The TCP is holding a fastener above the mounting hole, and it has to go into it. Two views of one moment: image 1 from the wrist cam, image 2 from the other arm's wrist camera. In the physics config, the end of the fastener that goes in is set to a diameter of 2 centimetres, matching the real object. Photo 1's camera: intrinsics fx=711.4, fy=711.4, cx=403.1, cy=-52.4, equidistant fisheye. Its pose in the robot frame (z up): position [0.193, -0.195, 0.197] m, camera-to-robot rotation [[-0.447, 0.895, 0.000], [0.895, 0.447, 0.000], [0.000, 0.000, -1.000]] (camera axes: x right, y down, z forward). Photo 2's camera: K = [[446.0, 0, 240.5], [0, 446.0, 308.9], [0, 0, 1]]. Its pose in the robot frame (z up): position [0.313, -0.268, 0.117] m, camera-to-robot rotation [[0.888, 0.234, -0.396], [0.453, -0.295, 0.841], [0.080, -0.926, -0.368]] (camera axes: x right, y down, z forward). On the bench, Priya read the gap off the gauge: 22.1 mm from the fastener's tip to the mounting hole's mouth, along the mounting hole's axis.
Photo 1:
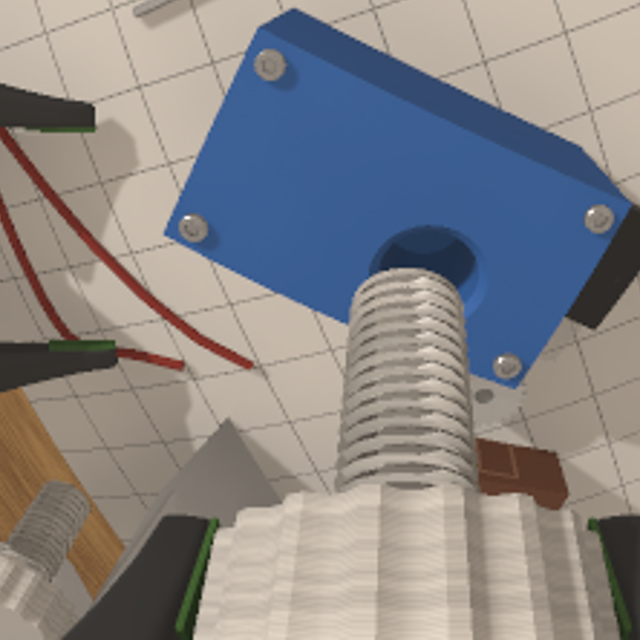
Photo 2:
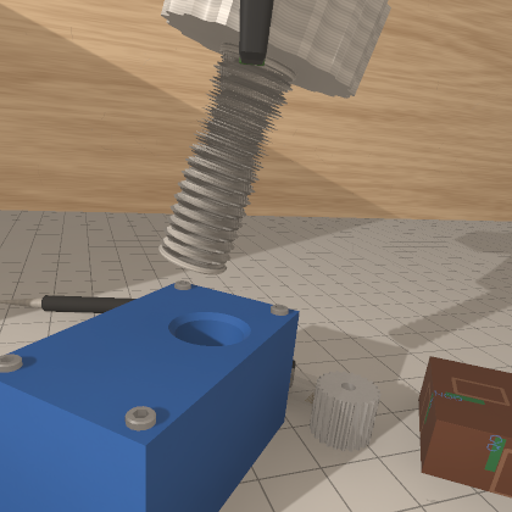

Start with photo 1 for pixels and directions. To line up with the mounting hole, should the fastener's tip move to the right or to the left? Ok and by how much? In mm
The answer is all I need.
4.4 mm right
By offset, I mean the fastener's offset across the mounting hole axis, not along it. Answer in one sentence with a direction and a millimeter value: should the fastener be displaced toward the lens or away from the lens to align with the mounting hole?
It should be displaced 6.1 mm away from the lens.
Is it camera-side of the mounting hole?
Yes.
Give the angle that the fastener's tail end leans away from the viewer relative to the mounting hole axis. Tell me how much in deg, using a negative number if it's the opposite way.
15.6
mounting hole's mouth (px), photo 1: [428, 279]
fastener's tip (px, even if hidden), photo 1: [406, 305]
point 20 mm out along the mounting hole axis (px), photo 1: [432, 326]
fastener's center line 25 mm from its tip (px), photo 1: [406, 414]
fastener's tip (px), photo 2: [192, 260]
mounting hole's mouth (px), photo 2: [209, 327]
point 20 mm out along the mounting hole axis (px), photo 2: [213, 264]
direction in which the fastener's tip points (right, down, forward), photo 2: [-0.35, 0.87, 0.35]
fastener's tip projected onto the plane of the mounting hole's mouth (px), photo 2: [189, 332]
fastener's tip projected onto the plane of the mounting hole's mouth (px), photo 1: [406, 254]
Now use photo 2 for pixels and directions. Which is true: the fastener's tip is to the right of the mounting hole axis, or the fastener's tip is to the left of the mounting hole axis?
left
